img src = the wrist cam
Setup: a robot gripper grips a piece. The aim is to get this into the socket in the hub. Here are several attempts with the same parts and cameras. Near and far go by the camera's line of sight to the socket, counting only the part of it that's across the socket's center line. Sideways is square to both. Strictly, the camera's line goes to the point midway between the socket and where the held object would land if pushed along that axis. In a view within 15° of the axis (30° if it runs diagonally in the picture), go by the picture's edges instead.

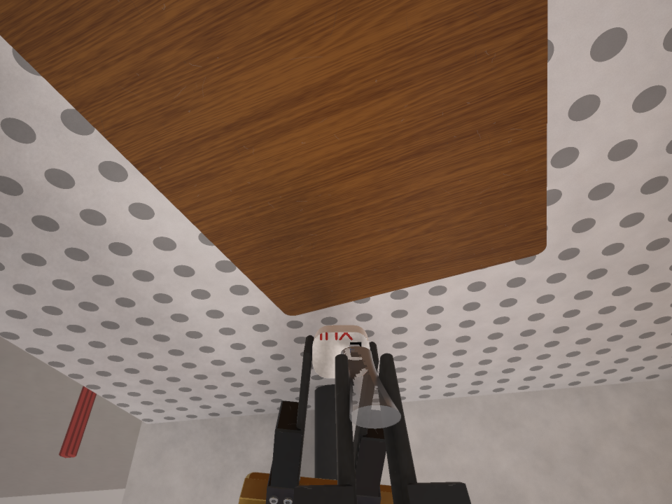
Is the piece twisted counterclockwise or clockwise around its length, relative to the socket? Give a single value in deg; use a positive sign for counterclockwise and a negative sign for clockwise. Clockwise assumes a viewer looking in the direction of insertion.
0
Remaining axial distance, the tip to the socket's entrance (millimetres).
Hard to tell from nearly end-on: probably 0 to 14 mm. A side view would settle it.

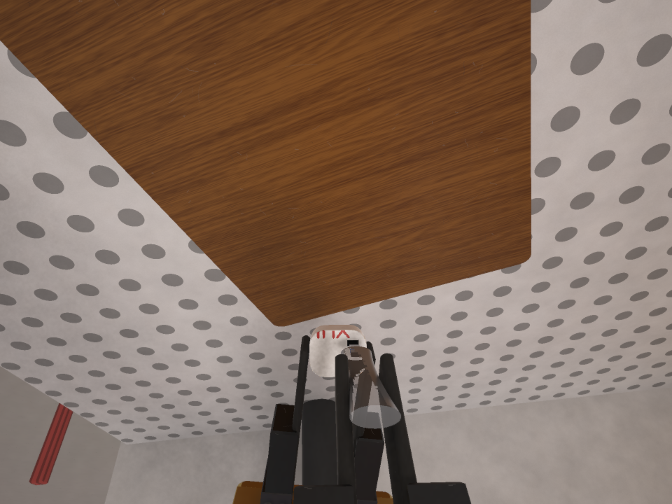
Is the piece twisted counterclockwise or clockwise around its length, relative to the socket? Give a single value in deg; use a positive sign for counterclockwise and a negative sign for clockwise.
0
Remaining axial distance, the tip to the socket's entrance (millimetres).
Hard to tell from nearly end-on: probably 0 to 14 mm. A side view would settle it.

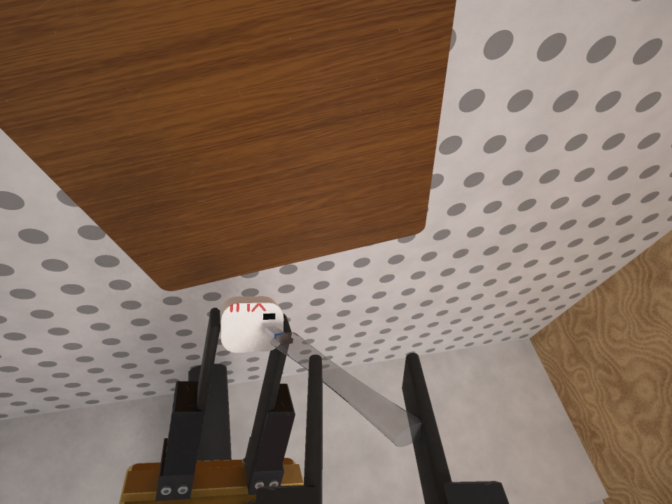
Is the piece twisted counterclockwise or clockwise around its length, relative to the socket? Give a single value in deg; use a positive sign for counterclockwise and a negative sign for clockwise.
1
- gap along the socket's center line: 7.5 mm

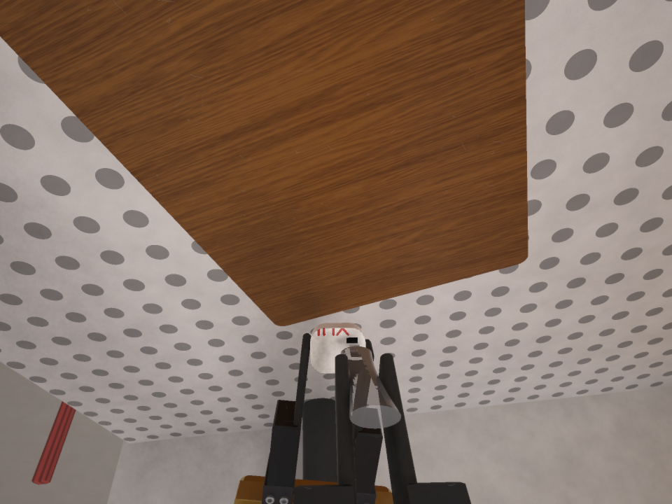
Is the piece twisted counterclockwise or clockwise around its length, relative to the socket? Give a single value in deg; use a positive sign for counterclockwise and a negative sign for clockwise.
0
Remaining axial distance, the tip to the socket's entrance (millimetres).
Hard to tell from nearly end-on: probably 0 to 21 mm. A side view would settle it.

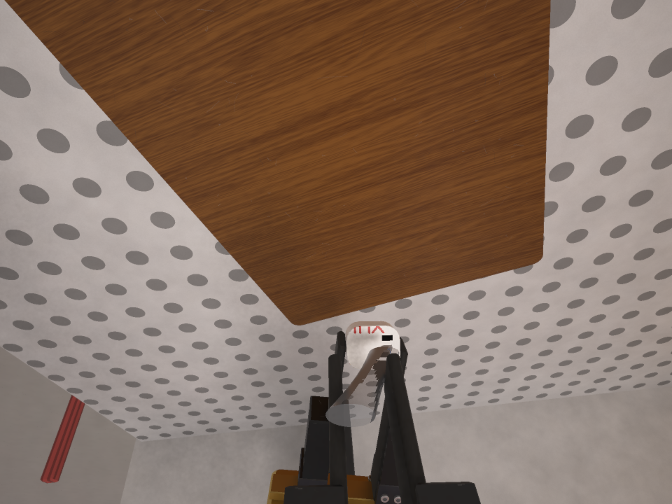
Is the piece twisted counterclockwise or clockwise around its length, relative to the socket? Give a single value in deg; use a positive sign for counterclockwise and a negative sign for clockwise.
5
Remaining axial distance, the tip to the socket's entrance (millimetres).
Hard to tell from nearly end-on: probably 8 to 31 mm. A side view would settle it.

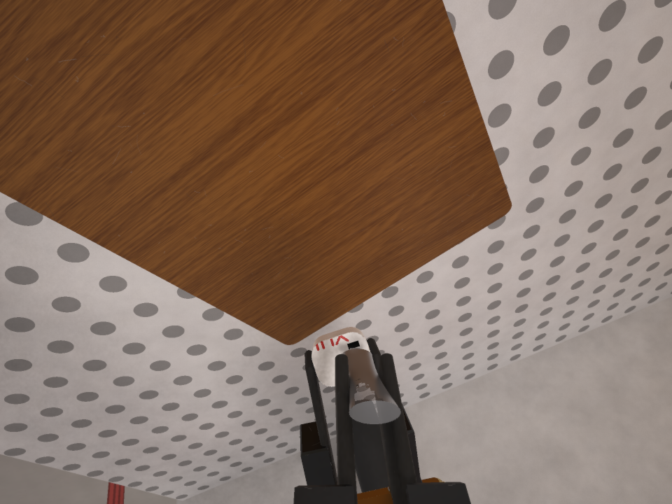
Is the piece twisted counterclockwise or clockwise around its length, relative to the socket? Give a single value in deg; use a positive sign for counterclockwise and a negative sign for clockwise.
-17
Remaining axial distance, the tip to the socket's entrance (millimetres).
Hard to tell from nearly end-on: probably 0 to 12 mm. A side view would settle it.
